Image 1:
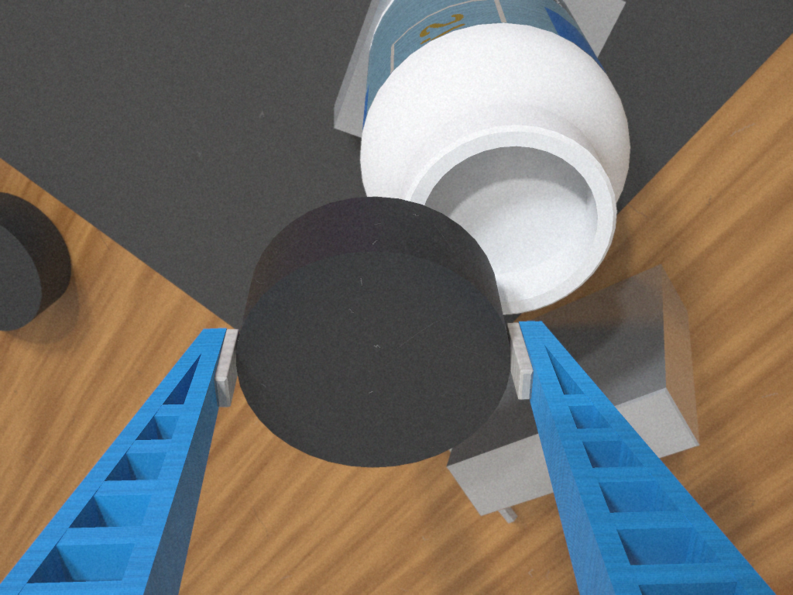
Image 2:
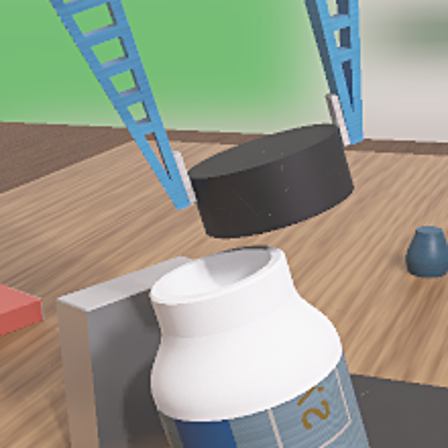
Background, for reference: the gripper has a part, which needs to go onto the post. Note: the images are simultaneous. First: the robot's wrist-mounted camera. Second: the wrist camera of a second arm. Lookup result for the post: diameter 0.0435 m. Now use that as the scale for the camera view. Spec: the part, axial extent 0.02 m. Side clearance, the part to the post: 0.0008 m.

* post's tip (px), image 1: (508, 228)
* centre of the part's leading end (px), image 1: (374, 306)
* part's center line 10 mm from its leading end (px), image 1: (374, 336)
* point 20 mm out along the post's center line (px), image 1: (520, 282)
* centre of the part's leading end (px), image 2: (279, 208)
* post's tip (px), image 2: (215, 271)
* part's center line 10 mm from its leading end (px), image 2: (270, 179)
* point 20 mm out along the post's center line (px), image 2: (196, 210)
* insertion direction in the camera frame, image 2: [0.29, 0.91, 0.30]
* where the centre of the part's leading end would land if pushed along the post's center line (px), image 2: (286, 234)
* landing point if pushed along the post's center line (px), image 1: (375, 282)
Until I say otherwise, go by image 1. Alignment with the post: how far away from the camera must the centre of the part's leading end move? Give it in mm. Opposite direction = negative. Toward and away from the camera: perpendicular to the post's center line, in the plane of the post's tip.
-10.3
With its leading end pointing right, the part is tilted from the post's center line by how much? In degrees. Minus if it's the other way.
-1
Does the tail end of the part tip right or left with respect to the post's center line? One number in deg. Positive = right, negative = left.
+1
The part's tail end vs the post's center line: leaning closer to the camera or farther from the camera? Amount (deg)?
0°
